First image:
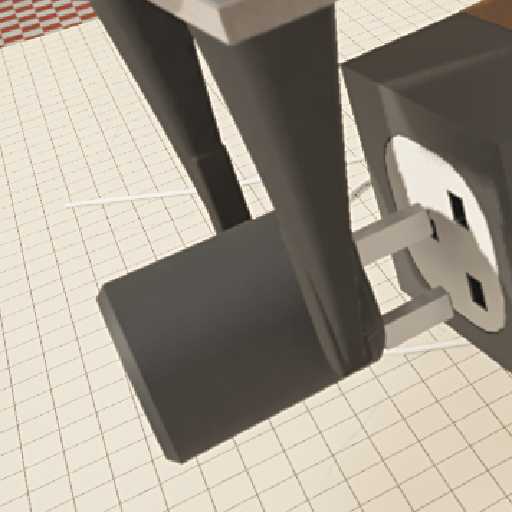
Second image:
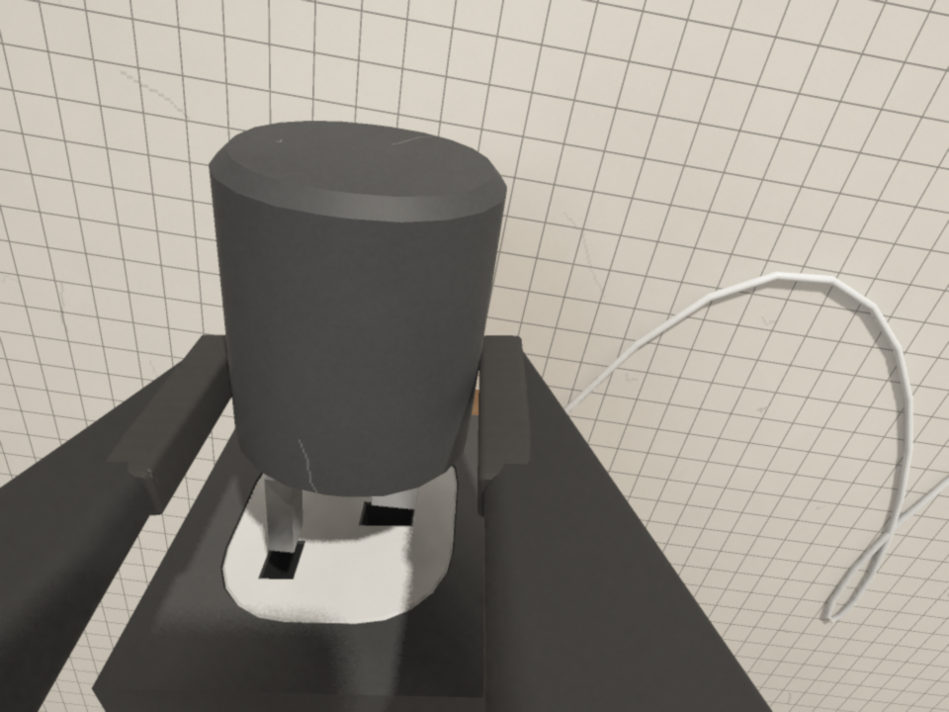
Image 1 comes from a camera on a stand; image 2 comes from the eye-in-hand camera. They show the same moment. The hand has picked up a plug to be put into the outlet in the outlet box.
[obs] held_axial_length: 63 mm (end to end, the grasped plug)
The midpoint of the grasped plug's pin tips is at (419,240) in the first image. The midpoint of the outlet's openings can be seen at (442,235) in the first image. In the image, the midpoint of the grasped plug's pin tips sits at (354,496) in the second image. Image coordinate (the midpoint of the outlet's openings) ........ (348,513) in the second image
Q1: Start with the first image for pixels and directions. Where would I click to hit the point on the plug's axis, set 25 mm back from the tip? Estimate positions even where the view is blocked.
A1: (313,291)
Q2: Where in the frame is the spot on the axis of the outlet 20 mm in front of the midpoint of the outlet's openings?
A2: (366,279)
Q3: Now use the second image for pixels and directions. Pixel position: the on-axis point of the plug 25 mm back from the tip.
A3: (358,387)
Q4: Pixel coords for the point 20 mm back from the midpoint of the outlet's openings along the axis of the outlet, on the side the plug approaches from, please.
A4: (335,431)
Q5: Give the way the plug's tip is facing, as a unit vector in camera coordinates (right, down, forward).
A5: [-0.13, 0.84, 0.53]
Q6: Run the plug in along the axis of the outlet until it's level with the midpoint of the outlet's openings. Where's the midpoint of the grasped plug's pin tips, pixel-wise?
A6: (357,515)
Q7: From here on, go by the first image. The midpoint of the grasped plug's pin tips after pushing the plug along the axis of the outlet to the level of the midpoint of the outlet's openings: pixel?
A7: (437,230)
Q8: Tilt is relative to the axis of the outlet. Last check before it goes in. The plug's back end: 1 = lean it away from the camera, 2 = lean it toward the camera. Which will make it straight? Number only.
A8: 2
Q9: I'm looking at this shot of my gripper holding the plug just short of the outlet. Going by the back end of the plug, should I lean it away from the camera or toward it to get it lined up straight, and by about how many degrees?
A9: Toward the camera, 6.3°
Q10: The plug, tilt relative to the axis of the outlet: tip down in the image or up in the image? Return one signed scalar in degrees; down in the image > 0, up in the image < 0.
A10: +4.1
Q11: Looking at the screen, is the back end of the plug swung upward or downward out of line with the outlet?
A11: upward
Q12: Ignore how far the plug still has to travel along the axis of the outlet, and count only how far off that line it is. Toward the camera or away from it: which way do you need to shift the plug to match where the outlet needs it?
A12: Toward
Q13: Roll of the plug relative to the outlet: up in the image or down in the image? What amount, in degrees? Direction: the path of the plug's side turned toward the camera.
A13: Up, 0.7 degrees
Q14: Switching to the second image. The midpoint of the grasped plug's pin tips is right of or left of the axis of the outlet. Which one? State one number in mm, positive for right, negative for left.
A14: +1.5
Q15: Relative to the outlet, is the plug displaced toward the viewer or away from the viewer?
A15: Toward the viewer
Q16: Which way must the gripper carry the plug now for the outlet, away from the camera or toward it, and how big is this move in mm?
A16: Away from the camera, 1.2 mm.
